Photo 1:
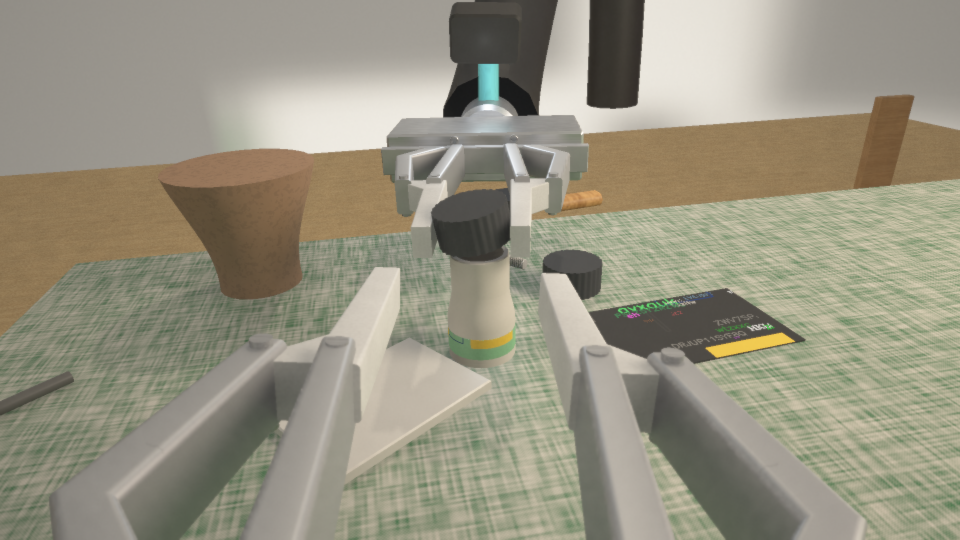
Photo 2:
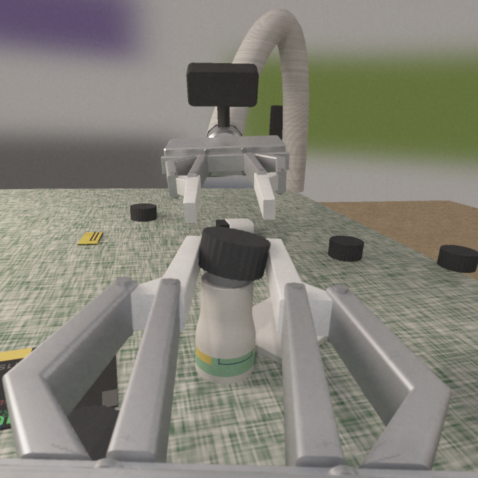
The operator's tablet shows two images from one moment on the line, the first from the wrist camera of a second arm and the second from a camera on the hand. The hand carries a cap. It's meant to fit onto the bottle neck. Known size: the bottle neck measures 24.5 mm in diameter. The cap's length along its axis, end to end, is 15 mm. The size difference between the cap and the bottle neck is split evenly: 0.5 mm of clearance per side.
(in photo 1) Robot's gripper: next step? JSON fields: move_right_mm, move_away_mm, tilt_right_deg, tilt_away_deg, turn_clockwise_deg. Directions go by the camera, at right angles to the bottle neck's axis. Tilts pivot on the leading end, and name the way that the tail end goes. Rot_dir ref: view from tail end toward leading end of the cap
{"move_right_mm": 1.1, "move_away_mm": -1.1, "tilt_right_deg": 10, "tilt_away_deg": 4, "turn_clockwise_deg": 0}
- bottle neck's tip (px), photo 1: (479, 251)
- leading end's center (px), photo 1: (476, 238)
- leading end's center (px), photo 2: (230, 268)
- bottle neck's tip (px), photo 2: (227, 277)
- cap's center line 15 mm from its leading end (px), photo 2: (236, 236)
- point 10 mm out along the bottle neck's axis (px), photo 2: (228, 257)
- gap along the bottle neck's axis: 5 mm
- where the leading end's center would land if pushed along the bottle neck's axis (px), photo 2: (229, 278)
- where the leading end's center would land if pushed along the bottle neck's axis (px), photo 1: (476, 250)
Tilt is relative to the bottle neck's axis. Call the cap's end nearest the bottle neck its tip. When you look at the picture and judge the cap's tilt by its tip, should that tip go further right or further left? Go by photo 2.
The tip should go further right.
